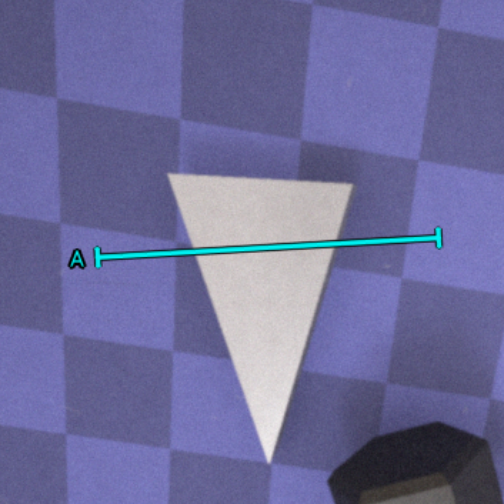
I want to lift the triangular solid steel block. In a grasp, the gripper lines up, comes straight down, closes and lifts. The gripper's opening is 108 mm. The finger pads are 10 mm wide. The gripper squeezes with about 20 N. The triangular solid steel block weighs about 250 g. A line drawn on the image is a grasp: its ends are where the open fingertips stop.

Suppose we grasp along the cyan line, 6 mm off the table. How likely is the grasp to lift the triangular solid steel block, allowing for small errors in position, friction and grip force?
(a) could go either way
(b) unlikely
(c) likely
c
